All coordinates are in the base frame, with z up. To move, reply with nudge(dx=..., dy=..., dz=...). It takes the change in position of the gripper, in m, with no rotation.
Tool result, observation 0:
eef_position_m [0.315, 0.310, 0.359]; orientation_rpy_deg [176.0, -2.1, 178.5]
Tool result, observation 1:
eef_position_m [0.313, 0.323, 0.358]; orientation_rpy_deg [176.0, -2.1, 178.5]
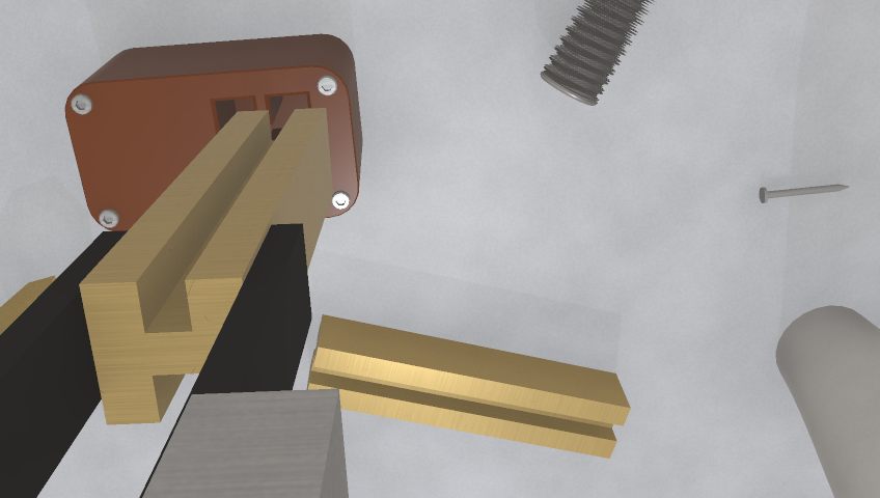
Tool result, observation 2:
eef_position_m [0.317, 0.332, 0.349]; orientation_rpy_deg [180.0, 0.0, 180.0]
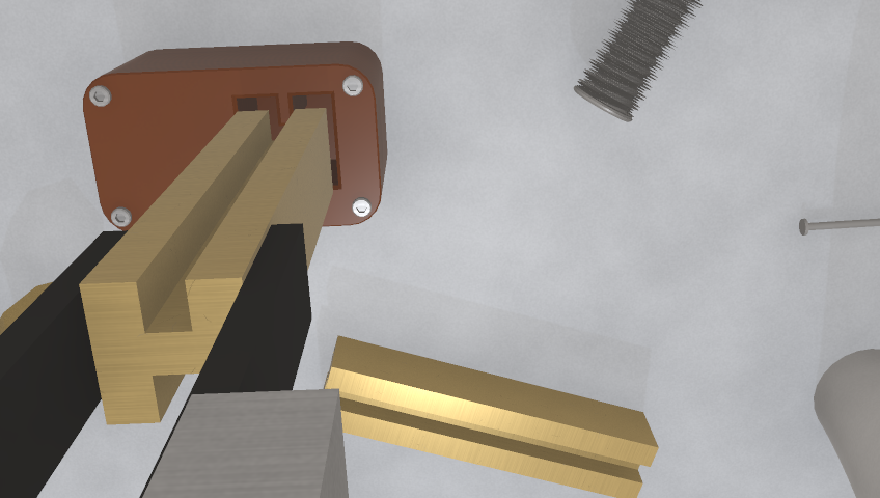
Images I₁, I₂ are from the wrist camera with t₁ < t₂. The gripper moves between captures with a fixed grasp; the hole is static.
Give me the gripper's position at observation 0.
[0.315, 0.310, 0.359]
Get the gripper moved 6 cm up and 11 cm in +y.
nudge(dx=0.000, dy=0.110, dz=0.060)
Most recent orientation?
[180.0, 0.0, 180.0]
